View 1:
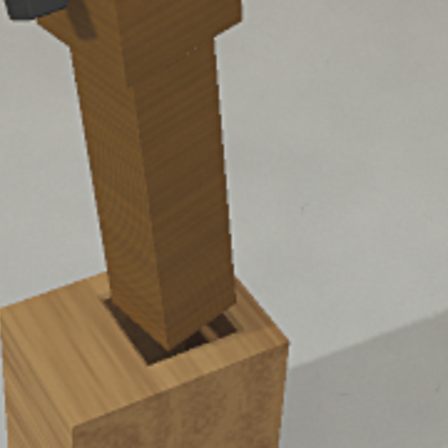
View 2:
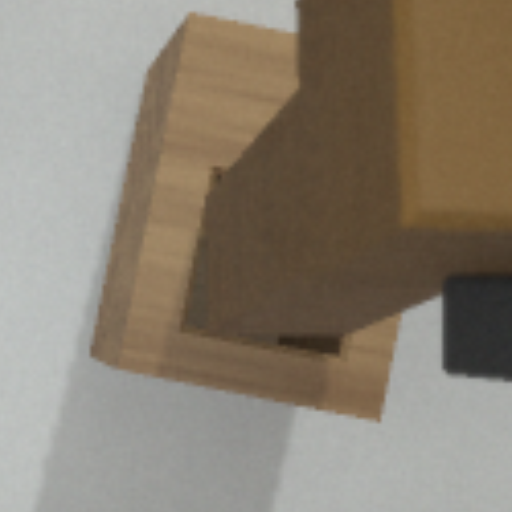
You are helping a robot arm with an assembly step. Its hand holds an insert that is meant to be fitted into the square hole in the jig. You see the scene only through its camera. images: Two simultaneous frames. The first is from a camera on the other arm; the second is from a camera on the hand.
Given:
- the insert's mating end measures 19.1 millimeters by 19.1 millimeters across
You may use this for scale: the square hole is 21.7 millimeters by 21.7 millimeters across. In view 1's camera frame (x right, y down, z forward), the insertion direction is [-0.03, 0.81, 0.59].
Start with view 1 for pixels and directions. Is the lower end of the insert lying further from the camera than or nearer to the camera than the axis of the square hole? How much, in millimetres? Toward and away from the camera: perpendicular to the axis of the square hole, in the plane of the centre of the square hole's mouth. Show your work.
Tip at (174, 303), square hole at (169, 312)
Gap along the axis ≈ 3.5 mm
Pushed straight in, it lands at (173, 315)
Its miss has a component of 2.5 px nearer to the camera
Scale that way ≈ 3.29 px/mm
Offset = 2.5 / 3.29 = 0.8 mm
Final answer: Nearer, 0.8 mm
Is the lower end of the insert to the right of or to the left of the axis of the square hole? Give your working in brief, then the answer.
Tip at (174, 303), square hole at (169, 312)
Gap along the axis ≈ 3.5 mm
Pushed straight in, it lands at (173, 315)
Its miss has a component of 4.1 px to the right
Scale that way ≈ 4.61 px/mm
Offset = 4.1 / 4.61 = 0.9 mm
Final answer: Right
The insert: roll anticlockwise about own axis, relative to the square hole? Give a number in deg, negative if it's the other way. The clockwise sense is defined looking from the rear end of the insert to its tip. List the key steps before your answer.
Across its tip, its midline runs from (139, 327) to (207, 280)
Matched to the square hole, that would run from (135, 321) to (212, 285)
So it's rolled about 11° anticlockwise
Final answer: 11
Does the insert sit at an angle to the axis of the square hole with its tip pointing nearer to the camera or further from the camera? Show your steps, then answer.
Tip at (174, 303)
50 mm back along its center line: (152, 128)
If it were straight, that would be at (180, 117)
The difference has a component of 10.2 px nearer to the camera
At about 3.13 px/mm, that's 10.2 / 3.13 = 3.3 mm
Its rear end leans asin(3.3 / 50) = 4° that way, so its tip points further from the camera
Final answer: Further
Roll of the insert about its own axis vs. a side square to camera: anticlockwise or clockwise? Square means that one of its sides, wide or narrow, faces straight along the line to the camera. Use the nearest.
Anticlockwise
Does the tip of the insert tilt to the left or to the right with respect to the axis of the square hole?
Right
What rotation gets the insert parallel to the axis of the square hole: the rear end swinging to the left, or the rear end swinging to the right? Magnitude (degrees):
Right, 6°
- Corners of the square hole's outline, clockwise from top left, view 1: (102, 297), (189, 266), (238, 328), (148, 362)
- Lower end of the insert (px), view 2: (275, 266)
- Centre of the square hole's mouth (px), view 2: (279, 265)
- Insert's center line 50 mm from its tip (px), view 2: (371, 196)
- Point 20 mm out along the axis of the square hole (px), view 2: (308, 261)
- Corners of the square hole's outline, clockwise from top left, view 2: (217, 174), (370, 204), (340, 357), (187, 326)
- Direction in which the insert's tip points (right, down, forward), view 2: [-0.03, 0.16, 0.99]
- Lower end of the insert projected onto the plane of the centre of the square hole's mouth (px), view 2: (270, 266)
